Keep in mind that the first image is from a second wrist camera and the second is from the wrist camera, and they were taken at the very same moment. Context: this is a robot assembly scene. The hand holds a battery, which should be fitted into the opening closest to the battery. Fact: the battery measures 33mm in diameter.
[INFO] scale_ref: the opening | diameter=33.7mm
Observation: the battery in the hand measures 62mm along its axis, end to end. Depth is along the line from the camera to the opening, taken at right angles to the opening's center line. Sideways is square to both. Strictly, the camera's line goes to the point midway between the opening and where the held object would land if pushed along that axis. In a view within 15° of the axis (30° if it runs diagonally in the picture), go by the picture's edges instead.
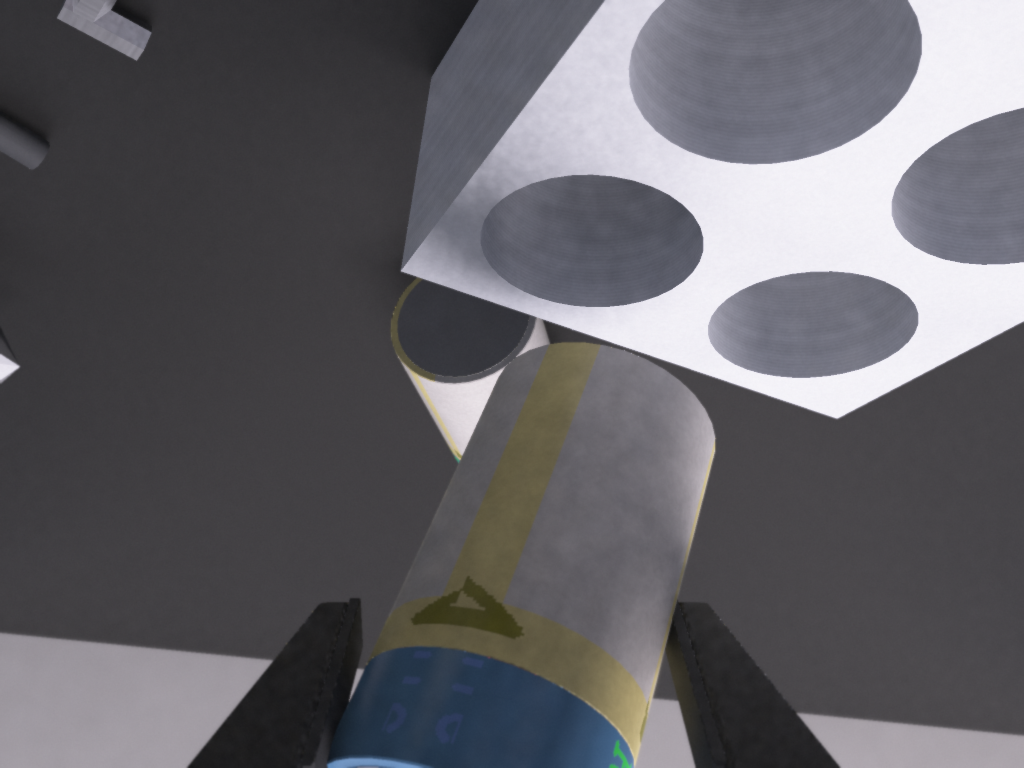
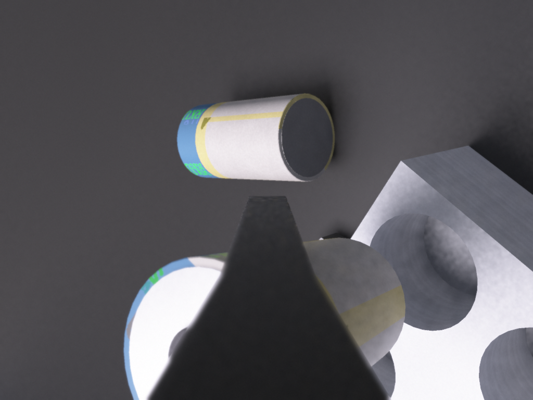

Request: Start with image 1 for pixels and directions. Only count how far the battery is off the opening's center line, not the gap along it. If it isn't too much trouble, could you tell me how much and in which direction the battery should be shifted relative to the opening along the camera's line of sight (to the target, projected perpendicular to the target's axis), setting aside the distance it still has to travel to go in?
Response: 6.8 mm toward the camera

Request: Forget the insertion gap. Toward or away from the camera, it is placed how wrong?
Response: Too far away from the camera

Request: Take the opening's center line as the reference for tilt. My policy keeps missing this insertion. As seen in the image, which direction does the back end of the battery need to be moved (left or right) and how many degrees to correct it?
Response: Right, 13 degrees

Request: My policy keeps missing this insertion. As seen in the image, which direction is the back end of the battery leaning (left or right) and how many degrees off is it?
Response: Left, 13 degrees

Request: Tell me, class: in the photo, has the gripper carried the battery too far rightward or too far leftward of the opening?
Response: It has carried it too far rightward.

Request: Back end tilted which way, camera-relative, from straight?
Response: Toward the camera.

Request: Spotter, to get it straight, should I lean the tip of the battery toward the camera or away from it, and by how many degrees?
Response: Toward the camera, 14°
